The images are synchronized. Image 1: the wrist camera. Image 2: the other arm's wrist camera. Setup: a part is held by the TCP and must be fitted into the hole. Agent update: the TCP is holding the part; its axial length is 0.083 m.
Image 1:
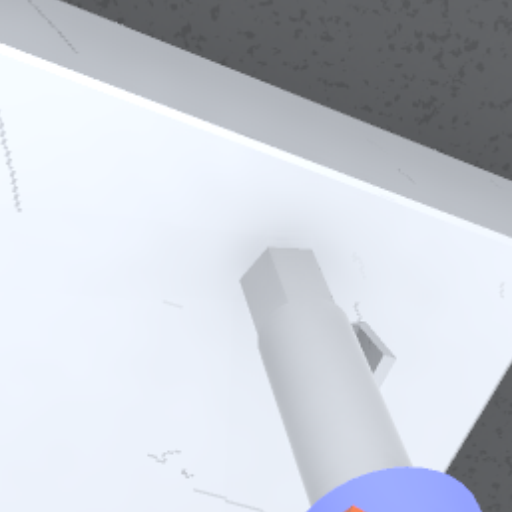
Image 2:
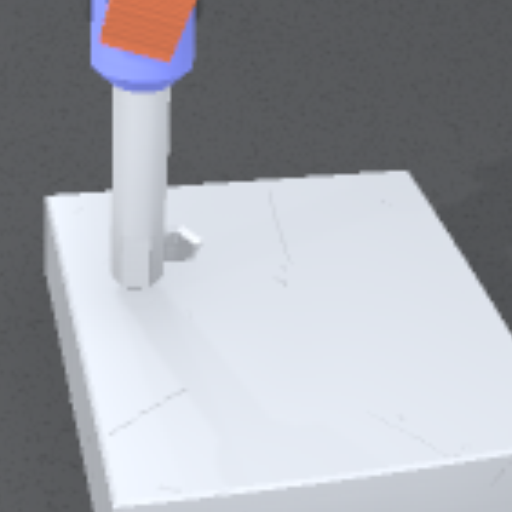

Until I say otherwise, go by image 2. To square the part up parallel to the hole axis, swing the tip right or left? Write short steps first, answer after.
Tip at [136, 277]
30 mm back along its center line: [141, 108]
If it were straight, that would be at [145, 119]
The difference has a component of 6.0 px left
At about 6.73 px/mm, that's 6.0 / 6.73 = 0.9 mm
Its rear end leans asin(0.9 / 30) = 2° that way, so its tip points right
=> Left
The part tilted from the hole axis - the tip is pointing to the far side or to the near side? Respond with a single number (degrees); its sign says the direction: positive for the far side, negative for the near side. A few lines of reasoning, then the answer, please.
If it were straight, the part would be seen about 51° from end-on
It's seen about 57° from end-on
Its rear end leans 57 - 51 = 6° to the far side, so its tip points to the near side
=> -6
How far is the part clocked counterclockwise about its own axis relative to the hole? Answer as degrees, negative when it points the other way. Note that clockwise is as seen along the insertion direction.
-15
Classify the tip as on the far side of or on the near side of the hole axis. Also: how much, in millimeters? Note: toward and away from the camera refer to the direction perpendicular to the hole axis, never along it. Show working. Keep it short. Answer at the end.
Image 2: tip at [136, 277], hole at [170, 242]
Image 1: tip at [282, 278], hole at [340, 366]
Let g be the gap along the axis, d the offset away from image 2's camera, and s the offset to the right in image 2
s ≈ -5.3 mm
In image 2 it looks -6.1 mm out along the axis: 0.79 g + 0.61 d + 0.01 s = -6.1
In image 1 it looks -3.4 mm across the axis (right is positive): 0.63 d - 0.78 s = -3.4
Solving: g = 1.6 mm, d = -12.0 mm
=> Near side, 12.0 mm
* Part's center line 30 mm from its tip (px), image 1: [359, 480]
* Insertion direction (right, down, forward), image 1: [-0.19, -0.51, 0.84]
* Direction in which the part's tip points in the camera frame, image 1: [-0.29, -0.54, 0.79]
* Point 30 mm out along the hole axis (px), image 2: [182, 90]
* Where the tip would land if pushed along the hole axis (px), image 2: [135, 284]
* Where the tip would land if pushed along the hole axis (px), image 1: [280, 270]
